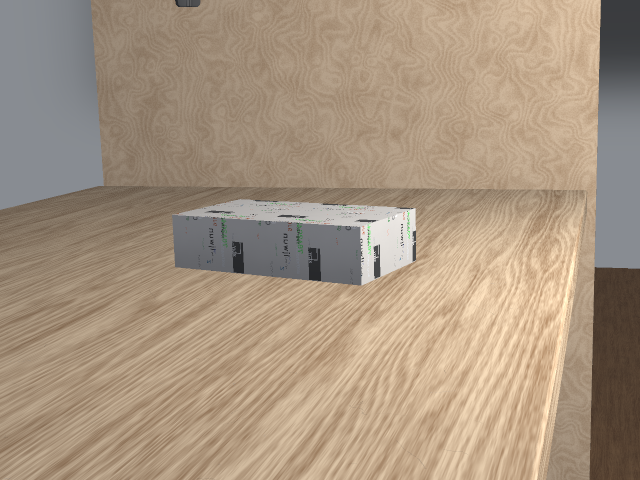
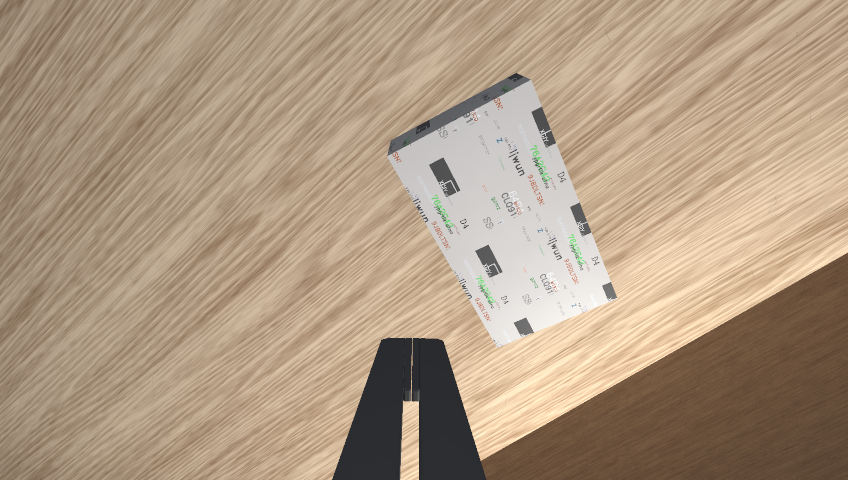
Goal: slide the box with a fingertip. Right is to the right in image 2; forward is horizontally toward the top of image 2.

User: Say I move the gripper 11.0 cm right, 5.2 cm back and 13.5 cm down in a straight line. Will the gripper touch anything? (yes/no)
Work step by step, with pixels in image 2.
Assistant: Path of the gripper's tip: [412, 342] to [591, 268]
Height above the table: 20.2 cm to 6.8 cm
Nothing is in the way.
Answer: no
